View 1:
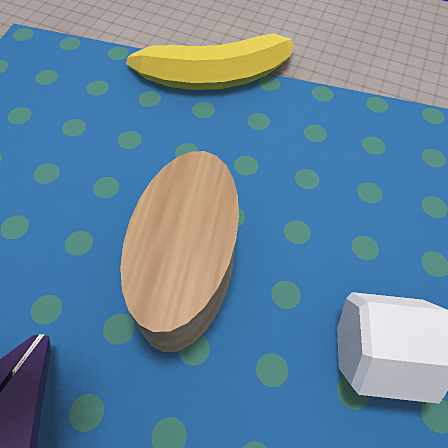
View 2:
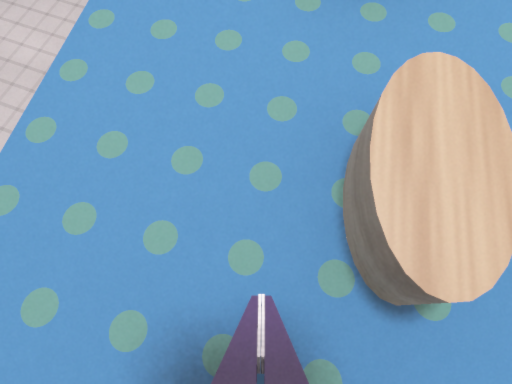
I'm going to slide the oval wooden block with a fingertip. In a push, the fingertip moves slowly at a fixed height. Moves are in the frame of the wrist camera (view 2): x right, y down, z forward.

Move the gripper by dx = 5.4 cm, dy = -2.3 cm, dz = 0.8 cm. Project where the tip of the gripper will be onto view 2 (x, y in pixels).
(393, 239)

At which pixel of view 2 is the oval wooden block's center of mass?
(417, 180)

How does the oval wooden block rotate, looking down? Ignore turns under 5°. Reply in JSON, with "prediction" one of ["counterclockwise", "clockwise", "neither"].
{"prediction": "counterclockwise"}
